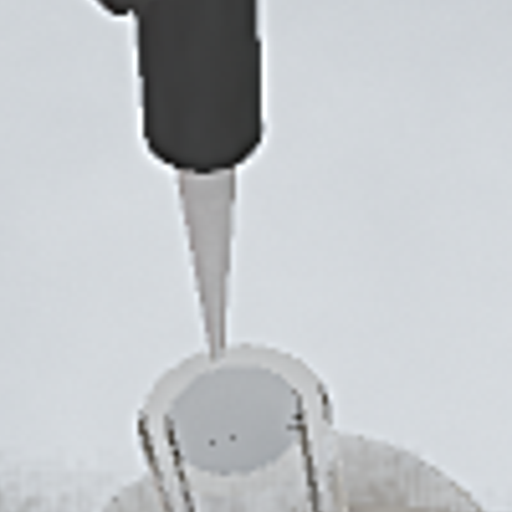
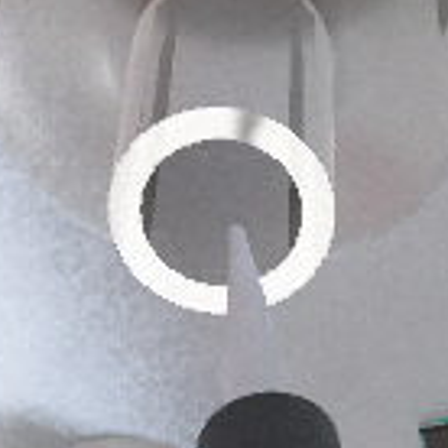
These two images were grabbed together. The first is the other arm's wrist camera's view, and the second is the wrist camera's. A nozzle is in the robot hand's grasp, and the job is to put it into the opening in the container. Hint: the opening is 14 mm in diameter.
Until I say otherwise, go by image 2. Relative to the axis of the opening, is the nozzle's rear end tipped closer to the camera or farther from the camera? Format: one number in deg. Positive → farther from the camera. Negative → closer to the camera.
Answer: 2
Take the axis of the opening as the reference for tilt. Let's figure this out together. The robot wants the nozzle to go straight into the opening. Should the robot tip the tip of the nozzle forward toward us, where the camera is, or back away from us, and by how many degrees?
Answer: Back away from us, 2 degrees.
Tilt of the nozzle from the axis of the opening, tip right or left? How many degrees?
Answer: 6° left
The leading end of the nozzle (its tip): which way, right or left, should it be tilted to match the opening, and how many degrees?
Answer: Right, 6°
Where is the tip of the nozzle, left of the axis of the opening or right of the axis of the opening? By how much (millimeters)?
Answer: 1.3 mm right
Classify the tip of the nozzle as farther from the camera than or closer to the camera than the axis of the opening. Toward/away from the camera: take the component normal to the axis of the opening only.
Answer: closer
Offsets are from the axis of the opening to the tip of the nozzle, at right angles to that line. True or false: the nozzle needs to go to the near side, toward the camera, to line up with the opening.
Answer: False
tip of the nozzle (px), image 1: (216, 357)
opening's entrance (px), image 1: (234, 419)
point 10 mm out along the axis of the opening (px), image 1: (220, 357)
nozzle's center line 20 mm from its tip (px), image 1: (208, 214)
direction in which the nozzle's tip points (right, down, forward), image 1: [-0.04, 0.61, 0.79]
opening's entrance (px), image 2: (221, 214)
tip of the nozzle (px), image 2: (236, 230)
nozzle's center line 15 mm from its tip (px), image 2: (251, 332)
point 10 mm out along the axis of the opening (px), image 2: (217, 272)
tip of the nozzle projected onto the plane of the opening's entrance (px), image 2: (238, 190)
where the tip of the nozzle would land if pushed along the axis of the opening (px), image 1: (226, 399)
